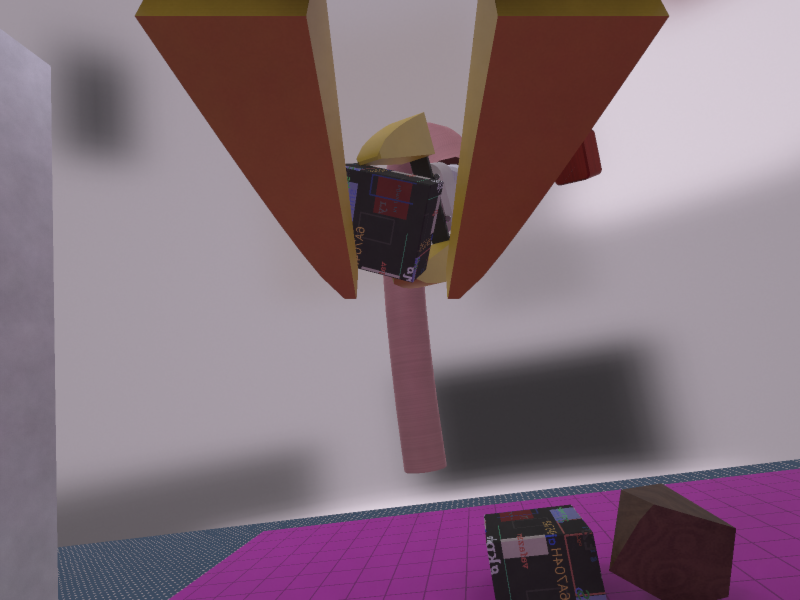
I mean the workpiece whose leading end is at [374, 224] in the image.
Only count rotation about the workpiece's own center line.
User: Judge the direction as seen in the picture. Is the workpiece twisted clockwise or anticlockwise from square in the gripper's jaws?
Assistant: Clockwise

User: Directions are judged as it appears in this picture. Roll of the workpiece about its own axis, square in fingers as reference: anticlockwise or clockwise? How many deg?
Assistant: 27 degrees clockwise
